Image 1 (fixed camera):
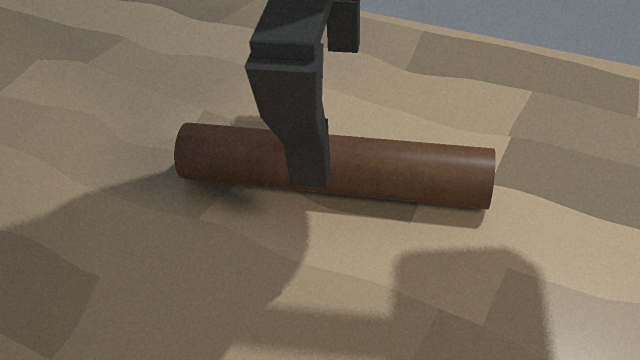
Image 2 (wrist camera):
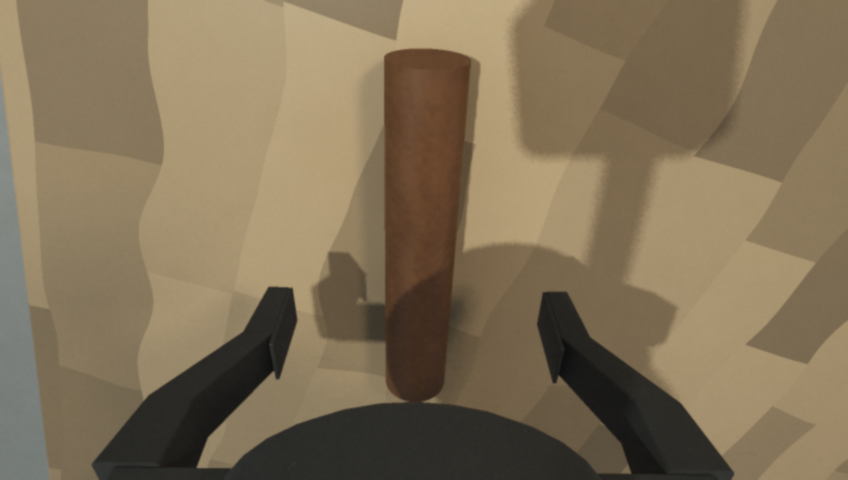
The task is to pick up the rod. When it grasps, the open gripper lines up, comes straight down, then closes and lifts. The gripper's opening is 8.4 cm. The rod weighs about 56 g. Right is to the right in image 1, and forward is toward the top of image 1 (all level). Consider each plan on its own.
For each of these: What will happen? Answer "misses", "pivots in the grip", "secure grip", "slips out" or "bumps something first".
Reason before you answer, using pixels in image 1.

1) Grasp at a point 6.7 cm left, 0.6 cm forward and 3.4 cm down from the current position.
Open fingertips: (164, 222) and (219, 105)
Their height above the table: 1.5 cm
Way in: clear.
The fingers overlap it by 1.3 cm from their tips.
Width at the pads: 2.8 cm
Once gripped, the pads press on it about 5° from head-on.
Weight: about 56 g
Center of mass: (331, 164), 6.9 cm horizontally from the middle of where it's gripped
The pads can hold that.
Answer: secure grip

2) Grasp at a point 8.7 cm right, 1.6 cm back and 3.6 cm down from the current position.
Open fingertips: (527, 253) and (516, 123)
Their height above the table: 1.4 cm
Way in: clear.
Between the pads: nothing. They close 0.6 cm to the side of it.
Answer: misses

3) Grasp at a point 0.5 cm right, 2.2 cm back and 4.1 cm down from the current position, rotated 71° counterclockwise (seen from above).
Open fingertips: (266, 176) and (428, 234)
Their height above the table: 0.8 cm
Way in: a finger hits the rod at (268, 136).
Answer: bumps something first

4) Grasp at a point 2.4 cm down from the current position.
Open fingertips: (315, 211) and (343, 92)
Their height above the table: 2.5 cm
Way in: clear.
The fingers overlap it by 0.3 cm from their tips.
They meet a corner or a slope.
That's too steep for friction to hold.
Answer: slips out

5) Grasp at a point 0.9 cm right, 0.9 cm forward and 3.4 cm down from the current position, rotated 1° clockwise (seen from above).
Open fingertips: (335, 211) and (362, 97)
Their height above the table: 1.5 cm
Way in: clear.
The fingers overlap it by 1.3 cm from their tips.
Width at the pads: 2.8 cm
Once gripped, the pads press on it about 5° from head-on.
Weight: about 56 g
Center of mass: (331, 164), 0.7 cm horizontally from the middle of where it's gripped
The pads can hold that.
Answer: secure grip

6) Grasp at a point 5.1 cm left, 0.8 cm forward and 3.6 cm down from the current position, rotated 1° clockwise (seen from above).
Open fingertips: (201, 220) and (250, 105)
Their height above the table: 1.3 cm
Way in: clear.
The fingers overlap it by 1.5 cm from their tips.
Width at the pads: 2.7 cm
Once gripped, the pads press on it head-on.
Weight: about 56 g
Center of mass: (331, 164), 5.2 cm horizontally from the middle of where it's gripped
The pads can hold that.
Answer: secure grip

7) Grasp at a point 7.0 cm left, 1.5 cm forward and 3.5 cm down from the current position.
Open fingertips: (164, 209) and (217, 97)
Their height above the table: 1.4 cm
Way in: clear.
The fingers overlap it by 1.4 cm from their tips.
Width at the pads: 2.8 cm
Once gripped, the pads press on it about 5° from head-on.
Weight: about 56 g
Center of mass: (331, 164), 7.1 cm horizontally from the middle of where it's gripped
The pads can hold that.
Answer: secure grip

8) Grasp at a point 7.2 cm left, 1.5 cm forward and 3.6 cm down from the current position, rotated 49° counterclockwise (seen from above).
Open fingertips: (149, 111) and (234, 194)
Their height above the table: 1.3 cm
Way in: clear.
The fingers overlap it by 1.5 cm from their tips.
They meet a corner or a slope.
That's too steep for friction to hold.
Answer: slips out
